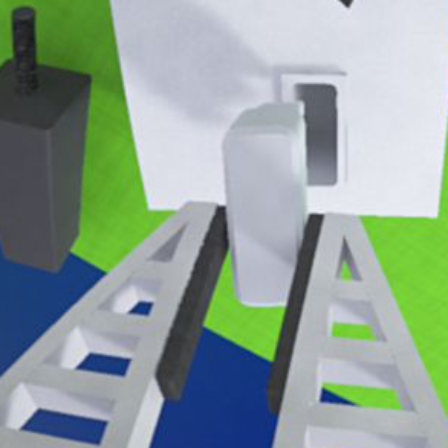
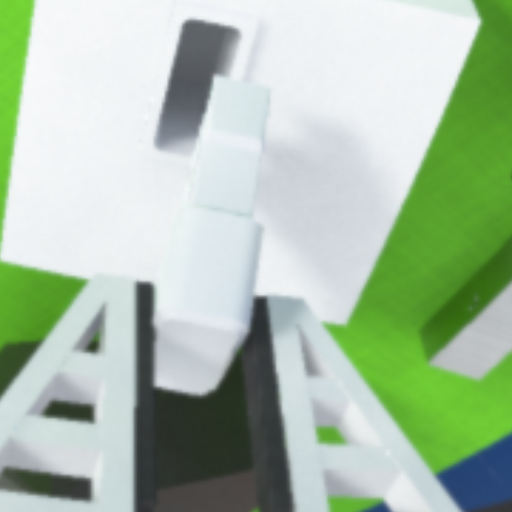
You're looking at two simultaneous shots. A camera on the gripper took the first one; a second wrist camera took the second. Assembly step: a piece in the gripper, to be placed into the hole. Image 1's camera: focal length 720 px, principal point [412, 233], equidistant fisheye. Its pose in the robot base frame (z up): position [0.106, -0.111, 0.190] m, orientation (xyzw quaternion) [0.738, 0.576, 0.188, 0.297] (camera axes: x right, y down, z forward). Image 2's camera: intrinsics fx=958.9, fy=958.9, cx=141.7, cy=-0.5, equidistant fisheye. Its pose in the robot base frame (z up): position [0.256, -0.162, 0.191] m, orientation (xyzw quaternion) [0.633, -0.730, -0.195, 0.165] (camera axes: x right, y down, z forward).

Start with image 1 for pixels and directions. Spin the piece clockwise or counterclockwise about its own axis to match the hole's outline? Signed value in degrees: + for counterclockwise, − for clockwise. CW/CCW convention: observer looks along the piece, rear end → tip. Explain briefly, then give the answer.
Across its tip, its midline runs from [264, 157] to [305, 156]
Matched to the hole, that would run from [264, 156] to [305, 156]
So it's rolled about 2° counterclockwise
Answer: -2
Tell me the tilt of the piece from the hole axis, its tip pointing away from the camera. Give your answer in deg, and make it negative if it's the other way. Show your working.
Tip at [284, 156]
30 mm back along its center line: [268, 207]
If it were straight, that would be at [263, 266]
The difference has a component of 50.2 px toward the camera
At about 4.76 px/mm, that's 50.2 / 4.76 = 10.5 mm
Its rear end leans asin(10.5 / 30) = 20° that way, so its tip points away from the camera
Answer: 20
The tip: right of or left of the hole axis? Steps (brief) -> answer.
Tip at [284, 156], hole at [315, 137]
Gap along the axis ≈ 6.6 mm
Pushed straight in, it lands at [288, 137]
Its miss has a component of 26.2 px left
Scale that way ≈ 5.06 px/mm
Offset = 26.2 / 5.06 = 5.2 mm
Answer: Left
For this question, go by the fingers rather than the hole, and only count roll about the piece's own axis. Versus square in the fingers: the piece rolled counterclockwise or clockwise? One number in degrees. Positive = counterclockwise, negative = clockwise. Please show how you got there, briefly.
Across its tip, its midline runs from [264, 157] to [305, 156]
Square in the fingers, that would run from [264, 155] to [305, 157]
So it's rolled about 4° counterclockwise
Answer: 4
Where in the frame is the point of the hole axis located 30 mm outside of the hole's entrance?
[300, 238]
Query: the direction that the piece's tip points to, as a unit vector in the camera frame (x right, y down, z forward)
[-0.09, -0.36, 0.93]
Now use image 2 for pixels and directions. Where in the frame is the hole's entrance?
[195, 91]
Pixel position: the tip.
[229, 123]
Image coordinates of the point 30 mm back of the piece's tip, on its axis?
[195, 314]
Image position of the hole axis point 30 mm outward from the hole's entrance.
[184, 227]
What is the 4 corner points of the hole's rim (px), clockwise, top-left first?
[183, 16], [244, 28], [206, 160], [151, 149]
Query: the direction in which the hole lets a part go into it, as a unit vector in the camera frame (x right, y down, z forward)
[0.09, -0.48, 0.87]
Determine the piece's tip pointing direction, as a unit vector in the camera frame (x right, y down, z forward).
[0.19, -0.74, 0.65]
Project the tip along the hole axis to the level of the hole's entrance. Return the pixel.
[230, 97]
